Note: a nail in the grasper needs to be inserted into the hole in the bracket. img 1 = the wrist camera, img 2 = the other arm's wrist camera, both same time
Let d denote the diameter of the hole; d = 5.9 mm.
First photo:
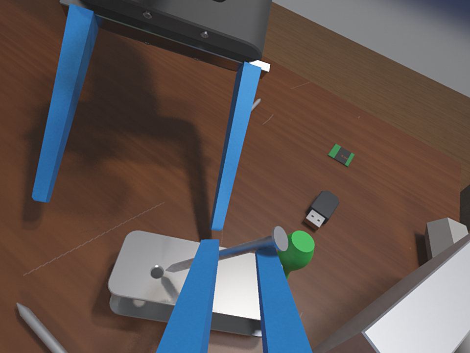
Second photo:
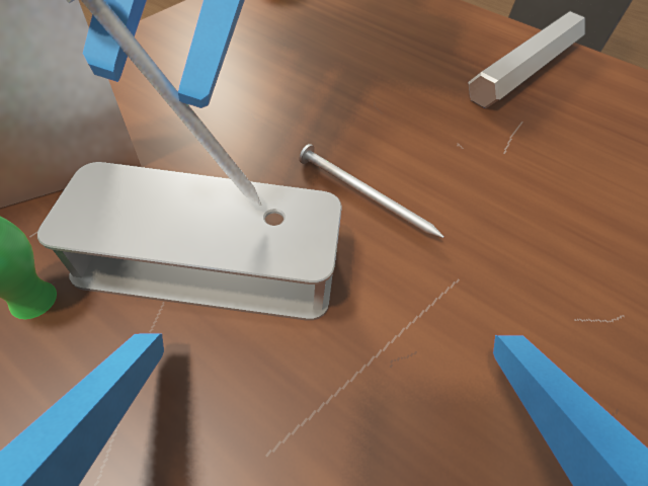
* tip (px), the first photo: (165, 270)
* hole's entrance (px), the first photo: (156, 272)
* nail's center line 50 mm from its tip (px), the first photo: (245, 248)
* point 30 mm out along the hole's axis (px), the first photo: (162, 239)
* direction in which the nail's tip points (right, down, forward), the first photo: [-0.74, 0.35, 0.57]
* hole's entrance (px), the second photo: (274, 217)
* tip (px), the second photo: (260, 205)
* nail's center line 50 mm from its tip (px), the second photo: (138, 56)
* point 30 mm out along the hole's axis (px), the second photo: (270, 141)
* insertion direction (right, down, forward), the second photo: [-0.07, 0.59, 0.80]
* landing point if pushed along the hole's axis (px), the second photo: (261, 214)
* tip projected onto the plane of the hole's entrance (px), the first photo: (165, 274)
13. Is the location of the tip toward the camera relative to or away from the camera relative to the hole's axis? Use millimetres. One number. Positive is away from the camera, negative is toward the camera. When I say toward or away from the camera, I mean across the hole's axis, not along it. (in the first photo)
-0.7
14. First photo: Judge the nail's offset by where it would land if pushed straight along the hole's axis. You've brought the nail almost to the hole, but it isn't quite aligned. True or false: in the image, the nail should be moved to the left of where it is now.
True
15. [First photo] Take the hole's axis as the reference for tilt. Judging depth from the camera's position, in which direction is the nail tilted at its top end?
Toward the camera's position
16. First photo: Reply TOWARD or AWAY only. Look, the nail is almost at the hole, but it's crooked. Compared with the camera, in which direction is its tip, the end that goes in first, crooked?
AWAY
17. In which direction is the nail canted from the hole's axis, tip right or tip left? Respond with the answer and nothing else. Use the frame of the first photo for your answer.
left
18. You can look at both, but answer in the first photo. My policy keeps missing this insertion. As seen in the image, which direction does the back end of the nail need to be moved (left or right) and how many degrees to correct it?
Left, 33 degrees
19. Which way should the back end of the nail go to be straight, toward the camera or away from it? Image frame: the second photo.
Toward the camera, by 17°.
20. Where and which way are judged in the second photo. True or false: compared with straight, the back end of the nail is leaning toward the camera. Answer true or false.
false
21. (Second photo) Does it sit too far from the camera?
Yes.
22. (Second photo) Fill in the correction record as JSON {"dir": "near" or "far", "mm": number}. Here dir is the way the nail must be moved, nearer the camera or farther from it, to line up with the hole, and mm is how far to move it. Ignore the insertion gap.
{"dir": "near", "mm": 1.4}
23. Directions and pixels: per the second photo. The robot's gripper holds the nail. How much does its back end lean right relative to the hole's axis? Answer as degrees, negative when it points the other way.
-31
